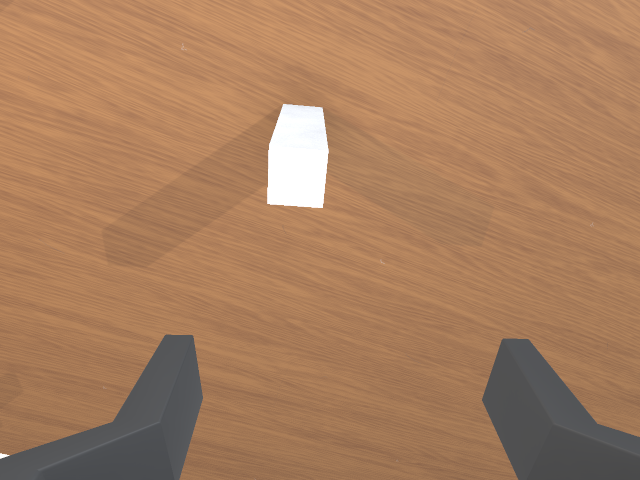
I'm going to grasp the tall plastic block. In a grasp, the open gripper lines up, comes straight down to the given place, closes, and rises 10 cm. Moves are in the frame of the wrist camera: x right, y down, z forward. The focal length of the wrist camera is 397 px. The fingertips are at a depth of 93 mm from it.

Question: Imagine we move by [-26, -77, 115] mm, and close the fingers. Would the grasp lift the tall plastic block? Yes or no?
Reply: Yes

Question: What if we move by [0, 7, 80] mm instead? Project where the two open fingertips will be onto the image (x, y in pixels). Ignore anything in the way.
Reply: [254, 324] and [412, 326]

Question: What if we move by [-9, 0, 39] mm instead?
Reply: [206, 330] and [413, 332]

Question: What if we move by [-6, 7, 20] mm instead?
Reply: [199, 370] and [440, 372]
